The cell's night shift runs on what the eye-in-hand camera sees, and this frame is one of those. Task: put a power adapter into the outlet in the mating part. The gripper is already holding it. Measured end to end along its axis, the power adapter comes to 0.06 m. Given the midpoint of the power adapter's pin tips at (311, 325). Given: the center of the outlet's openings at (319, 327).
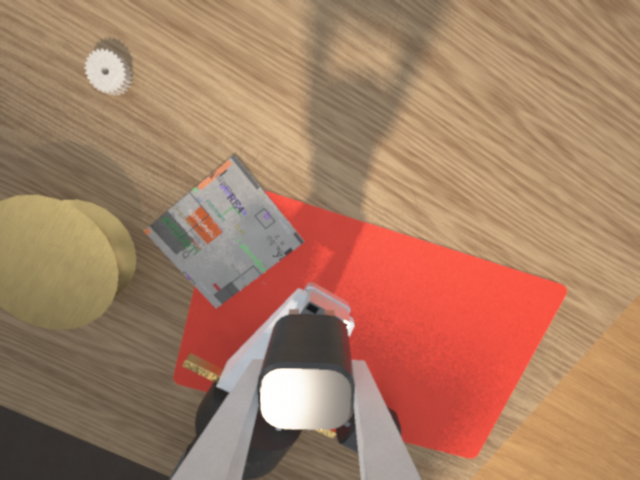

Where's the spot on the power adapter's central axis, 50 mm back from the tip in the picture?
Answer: (307, 383)
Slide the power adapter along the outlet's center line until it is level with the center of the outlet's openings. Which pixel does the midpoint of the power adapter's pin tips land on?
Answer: (311, 323)
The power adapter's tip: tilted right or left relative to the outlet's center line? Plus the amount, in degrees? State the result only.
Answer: Right, 0.3°
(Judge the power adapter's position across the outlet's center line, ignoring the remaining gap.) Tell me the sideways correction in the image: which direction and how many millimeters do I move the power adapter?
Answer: Right, 5.0 mm
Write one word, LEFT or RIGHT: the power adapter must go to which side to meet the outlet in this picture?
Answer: RIGHT
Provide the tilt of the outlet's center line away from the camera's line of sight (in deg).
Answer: 34.1°
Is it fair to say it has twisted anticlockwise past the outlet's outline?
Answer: Yes
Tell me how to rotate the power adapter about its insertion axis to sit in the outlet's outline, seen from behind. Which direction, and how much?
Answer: Clockwise, 30.8 degrees
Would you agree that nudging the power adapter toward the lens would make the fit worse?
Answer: Yes
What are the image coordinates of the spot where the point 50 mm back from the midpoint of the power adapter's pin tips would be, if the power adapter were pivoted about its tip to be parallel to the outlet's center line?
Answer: (307, 385)
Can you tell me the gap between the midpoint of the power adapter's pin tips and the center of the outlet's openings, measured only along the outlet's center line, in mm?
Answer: 1.9 mm
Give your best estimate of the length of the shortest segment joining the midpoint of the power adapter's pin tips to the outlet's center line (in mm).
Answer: 5.8 mm
